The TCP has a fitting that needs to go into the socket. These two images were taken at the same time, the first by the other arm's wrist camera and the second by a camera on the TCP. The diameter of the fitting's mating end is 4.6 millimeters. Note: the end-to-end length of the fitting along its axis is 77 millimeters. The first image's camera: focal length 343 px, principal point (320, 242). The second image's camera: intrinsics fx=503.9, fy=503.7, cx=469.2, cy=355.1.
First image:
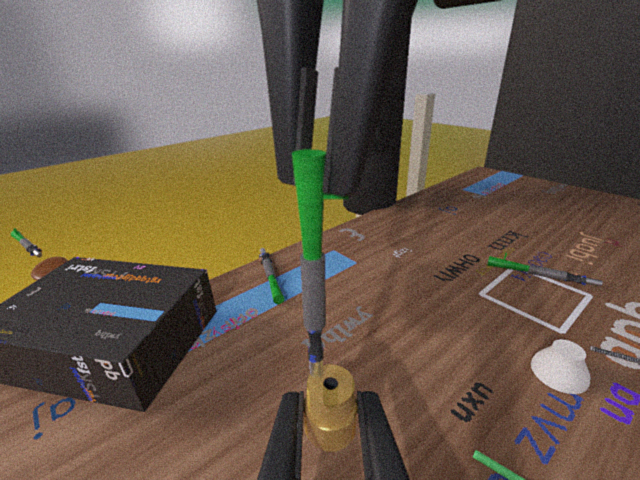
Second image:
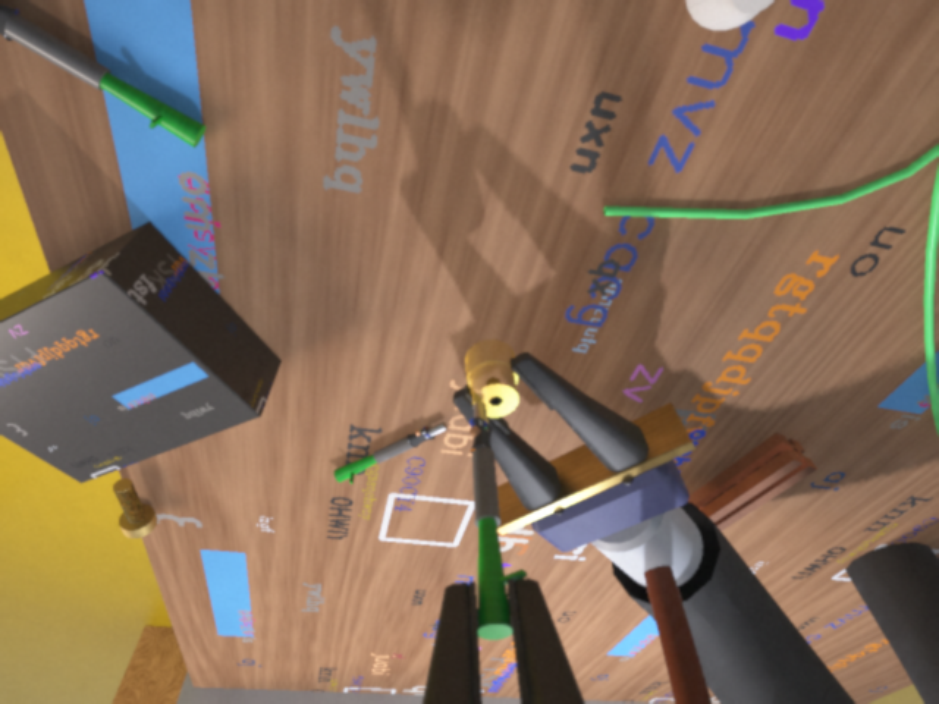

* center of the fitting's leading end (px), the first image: (316, 372)
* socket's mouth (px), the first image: (330, 383)
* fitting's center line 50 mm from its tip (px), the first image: (312, 247)
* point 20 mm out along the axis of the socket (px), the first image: (331, 341)
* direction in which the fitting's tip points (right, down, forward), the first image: [0.02, 0.89, 0.46]
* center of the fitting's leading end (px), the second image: (479, 405)
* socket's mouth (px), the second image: (495, 401)
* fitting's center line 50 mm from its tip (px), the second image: (488, 531)
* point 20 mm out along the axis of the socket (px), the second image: (501, 444)
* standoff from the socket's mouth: 1.6 mm
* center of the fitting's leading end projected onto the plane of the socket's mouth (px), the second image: (479, 402)
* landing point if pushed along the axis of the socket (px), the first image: (316, 375)
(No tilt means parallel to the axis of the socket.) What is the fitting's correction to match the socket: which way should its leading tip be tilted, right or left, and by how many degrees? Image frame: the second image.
Left, 2 degrees
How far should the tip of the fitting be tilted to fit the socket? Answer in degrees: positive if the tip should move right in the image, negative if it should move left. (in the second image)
-2°
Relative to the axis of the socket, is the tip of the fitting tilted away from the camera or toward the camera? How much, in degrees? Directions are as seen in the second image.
away, 1 deg
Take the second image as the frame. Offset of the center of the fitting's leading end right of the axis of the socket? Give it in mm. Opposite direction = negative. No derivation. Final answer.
-5.9
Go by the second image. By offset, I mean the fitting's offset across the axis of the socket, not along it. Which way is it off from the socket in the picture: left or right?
Left
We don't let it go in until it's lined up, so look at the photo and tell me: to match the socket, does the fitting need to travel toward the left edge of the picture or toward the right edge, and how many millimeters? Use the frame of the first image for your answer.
Toward the right edge, 5.0 mm
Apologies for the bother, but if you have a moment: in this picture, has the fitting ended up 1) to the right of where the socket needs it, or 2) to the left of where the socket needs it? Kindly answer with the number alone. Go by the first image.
2
